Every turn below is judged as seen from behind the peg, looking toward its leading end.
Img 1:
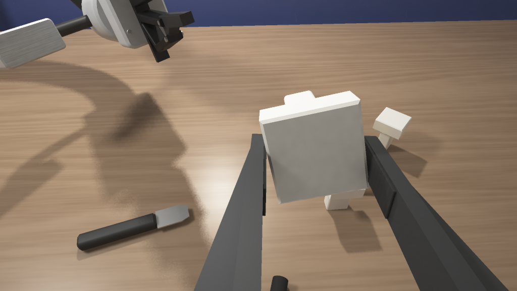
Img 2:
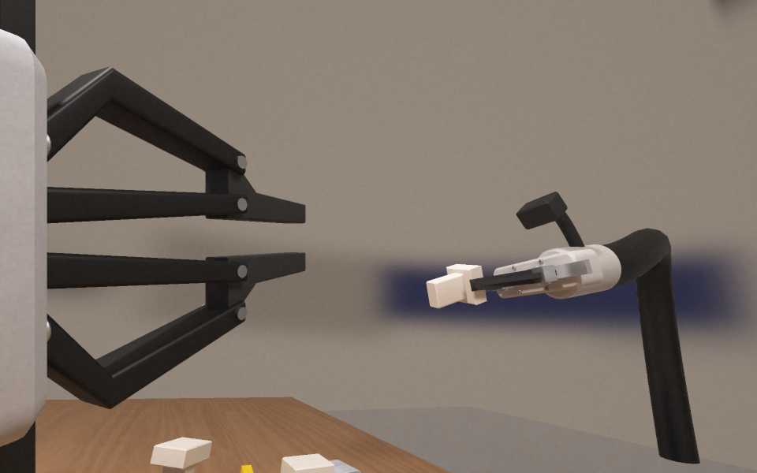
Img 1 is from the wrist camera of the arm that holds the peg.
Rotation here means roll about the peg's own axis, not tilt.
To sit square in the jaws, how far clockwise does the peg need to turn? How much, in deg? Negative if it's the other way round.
14
